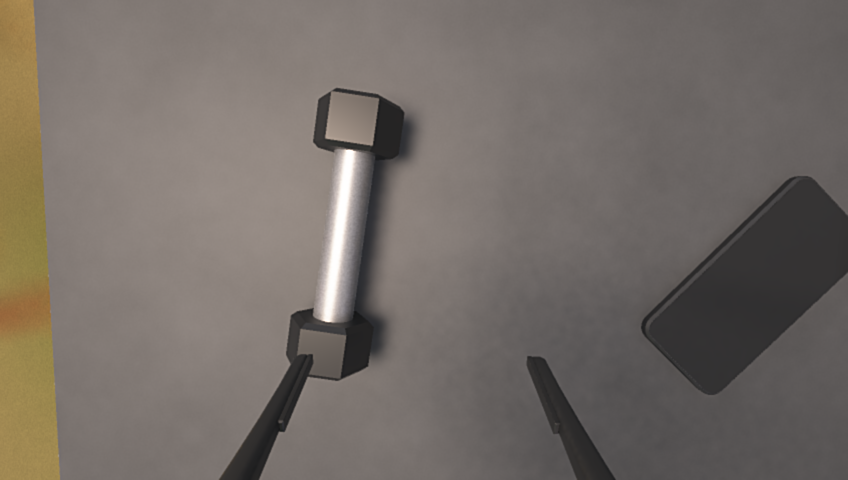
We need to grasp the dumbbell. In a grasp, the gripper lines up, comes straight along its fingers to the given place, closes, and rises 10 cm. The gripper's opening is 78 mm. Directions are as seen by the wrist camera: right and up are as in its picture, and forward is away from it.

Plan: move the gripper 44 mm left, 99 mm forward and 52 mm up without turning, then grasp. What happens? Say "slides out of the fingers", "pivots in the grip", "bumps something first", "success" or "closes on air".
success

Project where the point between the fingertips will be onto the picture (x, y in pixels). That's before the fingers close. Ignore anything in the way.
(350, 225)

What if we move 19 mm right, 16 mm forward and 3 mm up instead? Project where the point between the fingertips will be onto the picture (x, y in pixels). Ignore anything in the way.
(468, 340)

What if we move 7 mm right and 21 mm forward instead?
(437, 344)
